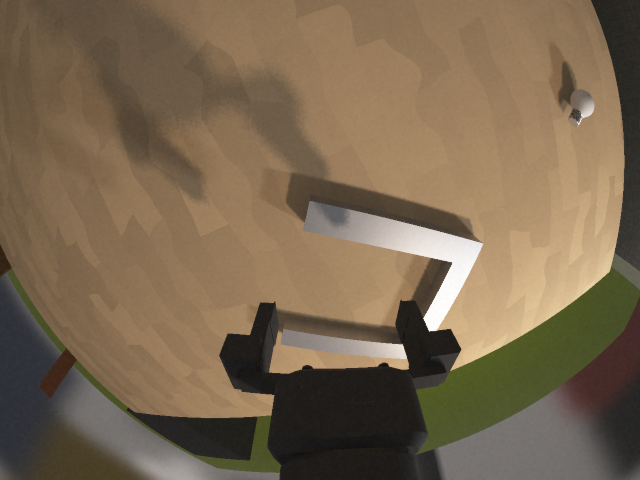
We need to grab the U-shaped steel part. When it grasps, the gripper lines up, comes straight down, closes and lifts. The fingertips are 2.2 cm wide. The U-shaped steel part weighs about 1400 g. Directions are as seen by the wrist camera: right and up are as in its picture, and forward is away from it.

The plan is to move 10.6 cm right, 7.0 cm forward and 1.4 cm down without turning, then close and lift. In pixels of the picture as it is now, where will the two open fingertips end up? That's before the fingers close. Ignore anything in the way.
(400, 304) and (469, 298)

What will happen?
It slips out of the fingers as they lift.

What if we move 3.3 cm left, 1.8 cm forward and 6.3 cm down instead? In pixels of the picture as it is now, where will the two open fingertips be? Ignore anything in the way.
(245, 377) and (344, 380)

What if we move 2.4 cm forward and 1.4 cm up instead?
(282, 286) and (389, 285)

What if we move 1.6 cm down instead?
(278, 336) and (396, 333)

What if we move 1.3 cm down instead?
(278, 332) and (396, 330)

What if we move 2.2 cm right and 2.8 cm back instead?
(308, 329) and (444, 322)

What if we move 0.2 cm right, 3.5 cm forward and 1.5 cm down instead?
(287, 319) and (386, 317)

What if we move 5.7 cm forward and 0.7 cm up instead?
(287, 287) and (379, 286)

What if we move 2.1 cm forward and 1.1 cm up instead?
(281, 292) and (390, 290)
